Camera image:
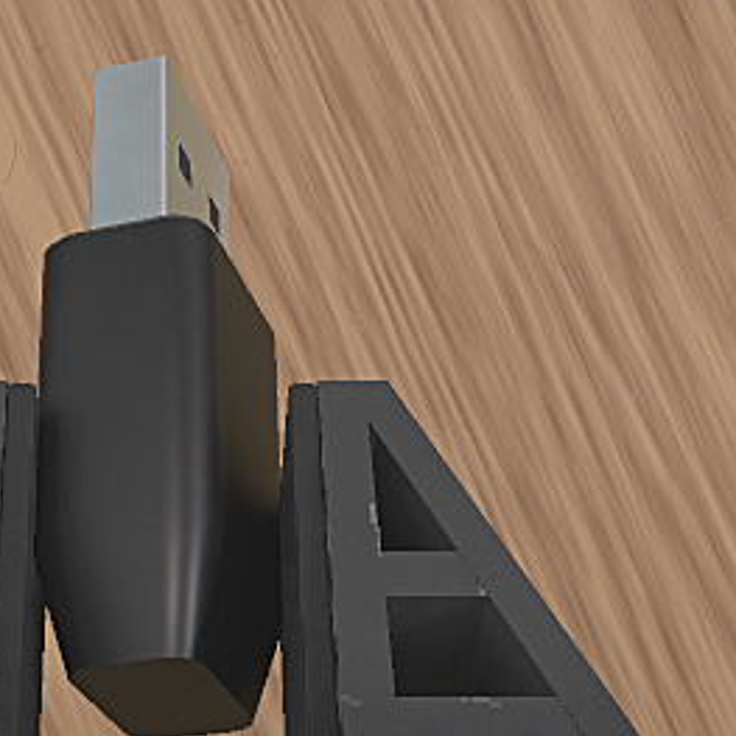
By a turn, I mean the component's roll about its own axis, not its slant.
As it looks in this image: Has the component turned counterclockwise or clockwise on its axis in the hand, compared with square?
counterclockwise

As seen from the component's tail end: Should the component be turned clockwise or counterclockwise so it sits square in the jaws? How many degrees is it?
clockwise, 19°
